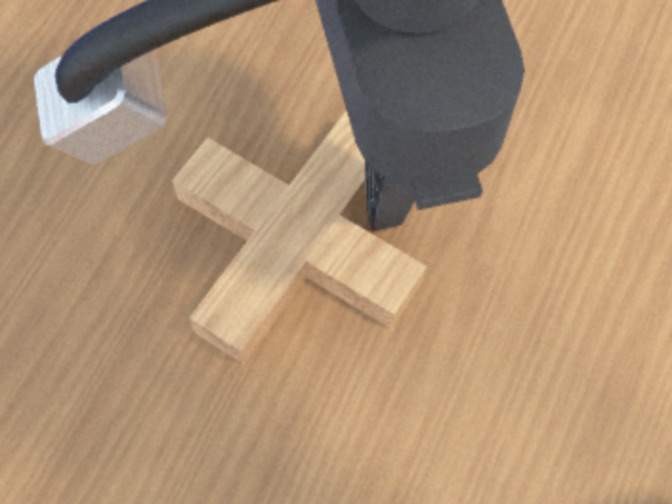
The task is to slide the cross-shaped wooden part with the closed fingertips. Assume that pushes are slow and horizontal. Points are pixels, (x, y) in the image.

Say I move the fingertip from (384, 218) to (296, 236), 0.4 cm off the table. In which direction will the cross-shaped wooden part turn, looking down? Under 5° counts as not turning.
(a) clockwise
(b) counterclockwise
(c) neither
c
